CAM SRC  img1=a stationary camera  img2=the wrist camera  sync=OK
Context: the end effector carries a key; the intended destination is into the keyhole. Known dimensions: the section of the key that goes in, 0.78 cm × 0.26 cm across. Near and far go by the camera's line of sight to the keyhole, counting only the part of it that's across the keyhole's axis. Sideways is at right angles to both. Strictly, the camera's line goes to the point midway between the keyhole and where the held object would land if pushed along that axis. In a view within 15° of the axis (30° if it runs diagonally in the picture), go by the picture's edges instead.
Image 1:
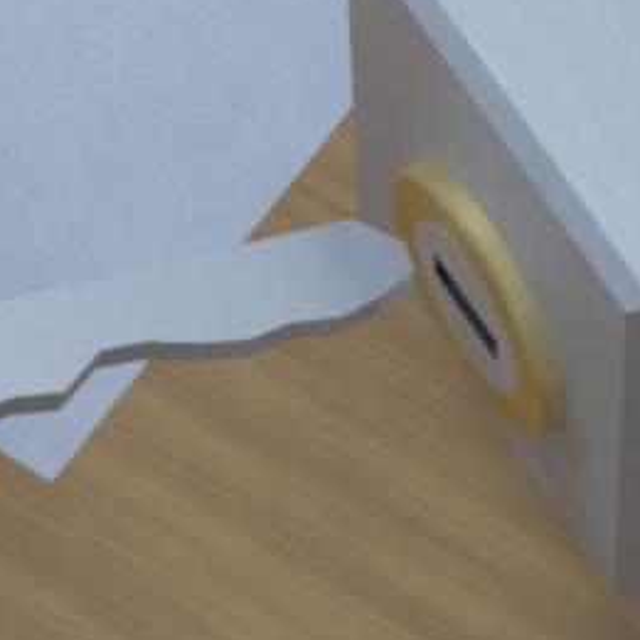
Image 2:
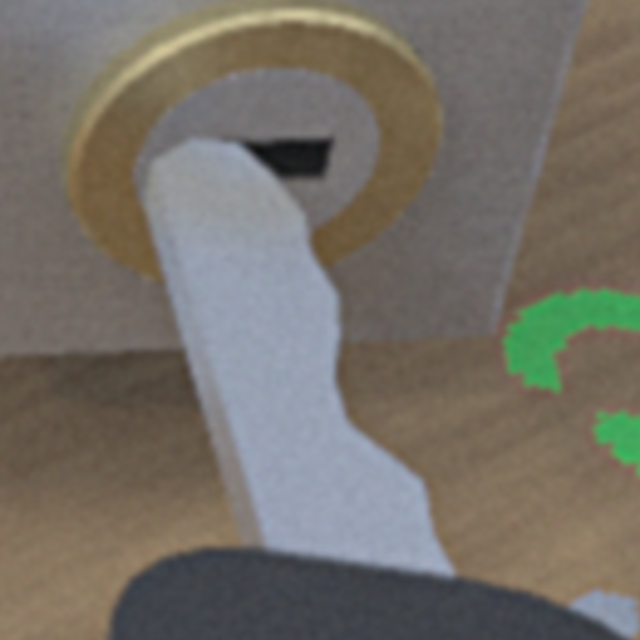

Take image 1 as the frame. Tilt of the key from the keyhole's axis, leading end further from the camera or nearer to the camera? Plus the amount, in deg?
4° further

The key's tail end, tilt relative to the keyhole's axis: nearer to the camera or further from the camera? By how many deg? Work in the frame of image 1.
4° nearer

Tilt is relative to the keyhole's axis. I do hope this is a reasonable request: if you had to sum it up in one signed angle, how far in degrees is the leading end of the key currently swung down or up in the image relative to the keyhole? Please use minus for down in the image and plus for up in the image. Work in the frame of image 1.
-14°

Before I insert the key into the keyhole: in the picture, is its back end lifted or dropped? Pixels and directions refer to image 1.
Lifted
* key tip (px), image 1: [406, 265]
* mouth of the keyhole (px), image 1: [466, 307]
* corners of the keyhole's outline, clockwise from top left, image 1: [434, 251], [497, 341], [497, 363], [435, 274]
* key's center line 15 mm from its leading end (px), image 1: [204, 314]
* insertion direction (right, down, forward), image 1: [0.85, -0.45, 0.29]
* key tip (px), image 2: [211, 161]
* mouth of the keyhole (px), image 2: [256, 160]
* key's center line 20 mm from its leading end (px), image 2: [292, 395]
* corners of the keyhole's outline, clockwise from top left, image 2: [187, 142], [334, 135], [325, 178], [179, 184]
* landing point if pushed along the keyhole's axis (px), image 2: [195, 130]
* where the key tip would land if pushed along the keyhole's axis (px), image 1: [437, 249]

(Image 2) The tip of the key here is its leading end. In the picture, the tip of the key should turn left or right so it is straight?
left

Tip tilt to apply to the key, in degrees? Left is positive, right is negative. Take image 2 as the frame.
+5°

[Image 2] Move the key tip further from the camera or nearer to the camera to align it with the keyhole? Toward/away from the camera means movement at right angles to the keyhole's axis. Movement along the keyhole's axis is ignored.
further
